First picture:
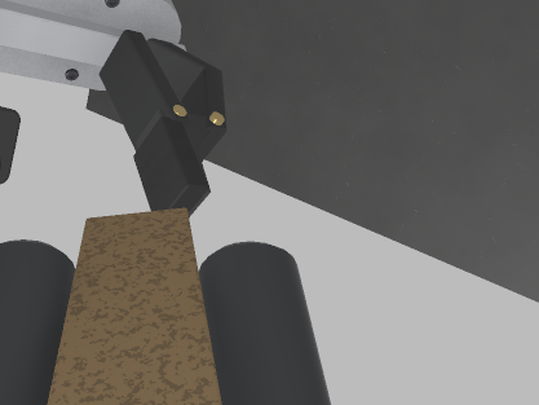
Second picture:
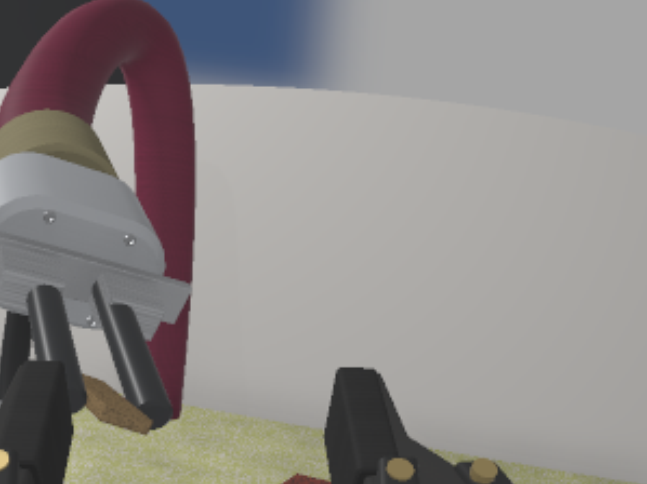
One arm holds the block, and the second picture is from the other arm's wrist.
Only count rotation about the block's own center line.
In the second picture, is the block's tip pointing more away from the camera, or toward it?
toward
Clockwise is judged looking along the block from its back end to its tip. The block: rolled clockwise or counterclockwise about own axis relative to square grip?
counterclockwise
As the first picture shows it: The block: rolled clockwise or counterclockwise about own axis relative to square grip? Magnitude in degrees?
counterclockwise, 7°
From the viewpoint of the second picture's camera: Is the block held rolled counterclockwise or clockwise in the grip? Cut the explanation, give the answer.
clockwise
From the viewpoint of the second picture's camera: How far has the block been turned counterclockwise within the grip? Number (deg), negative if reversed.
-7
